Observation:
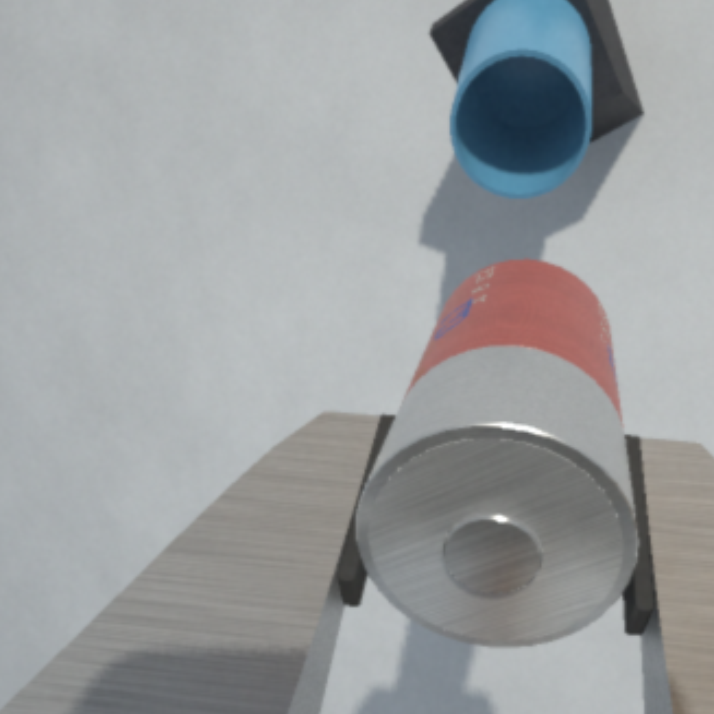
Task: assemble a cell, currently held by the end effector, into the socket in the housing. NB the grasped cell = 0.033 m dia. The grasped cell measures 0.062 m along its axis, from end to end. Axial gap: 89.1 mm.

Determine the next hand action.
Tilt the cell's tail end 18 degrees away from the camera, pivoting on its tip. Move the cell 5.3 mm left and 1.5 mm away from the camera. Then push it straight in.
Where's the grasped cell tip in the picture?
(521, 349)
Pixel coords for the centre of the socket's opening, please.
(519, 130)
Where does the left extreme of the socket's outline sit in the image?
(455, 125)
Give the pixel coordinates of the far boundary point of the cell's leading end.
(512, 426)
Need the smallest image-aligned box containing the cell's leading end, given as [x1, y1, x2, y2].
[436, 258, 611, 426]
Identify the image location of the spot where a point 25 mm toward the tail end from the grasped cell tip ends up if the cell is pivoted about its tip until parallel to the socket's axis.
(513, 448)
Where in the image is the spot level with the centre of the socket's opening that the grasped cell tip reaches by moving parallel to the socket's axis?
(540, 126)
